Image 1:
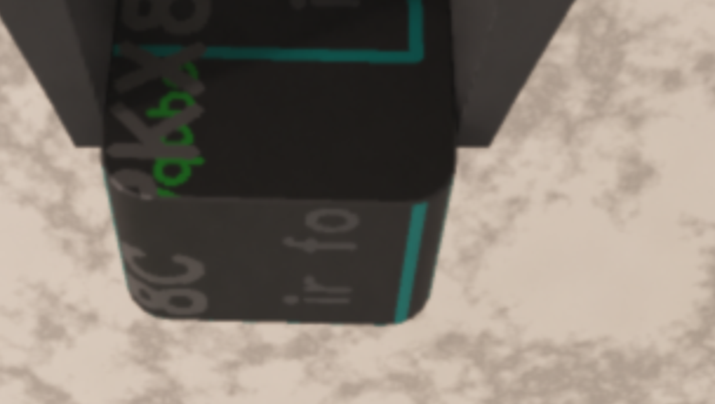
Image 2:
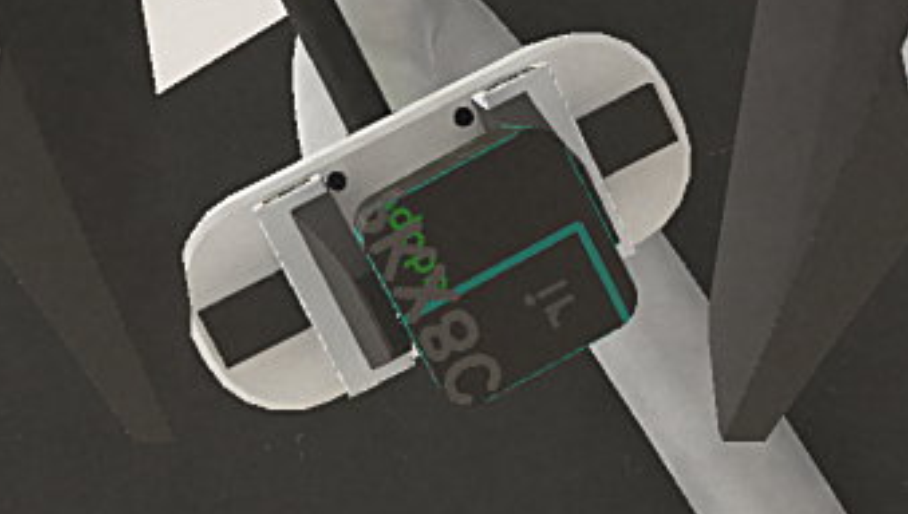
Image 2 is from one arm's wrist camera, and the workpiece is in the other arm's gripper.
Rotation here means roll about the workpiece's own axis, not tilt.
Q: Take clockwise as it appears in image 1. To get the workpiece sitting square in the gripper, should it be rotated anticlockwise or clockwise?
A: anticlockwise
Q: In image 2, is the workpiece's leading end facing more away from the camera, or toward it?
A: toward
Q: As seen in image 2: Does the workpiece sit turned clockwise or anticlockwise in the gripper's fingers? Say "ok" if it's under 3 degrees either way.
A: ok
